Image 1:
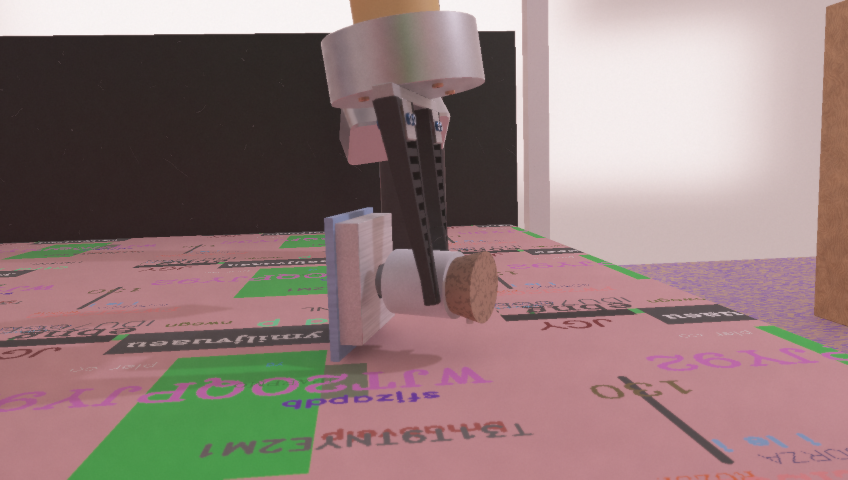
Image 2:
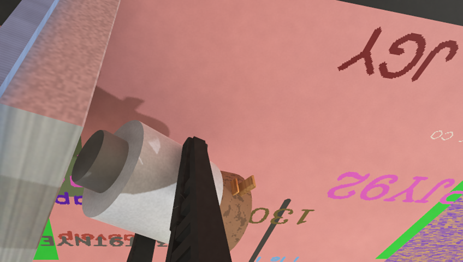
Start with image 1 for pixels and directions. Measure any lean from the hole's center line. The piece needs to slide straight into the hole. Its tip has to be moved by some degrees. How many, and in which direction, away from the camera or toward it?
16 degrees, toward the camera.
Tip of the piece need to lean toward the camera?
Yes
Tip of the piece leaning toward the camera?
No
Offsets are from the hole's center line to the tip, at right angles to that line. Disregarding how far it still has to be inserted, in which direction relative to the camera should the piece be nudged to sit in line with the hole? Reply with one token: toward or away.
away
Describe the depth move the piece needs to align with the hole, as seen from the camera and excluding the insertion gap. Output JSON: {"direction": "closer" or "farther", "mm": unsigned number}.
{"direction": "farther", "mm": 13.9}
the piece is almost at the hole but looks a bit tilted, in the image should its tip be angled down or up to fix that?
its tip should be angled down.
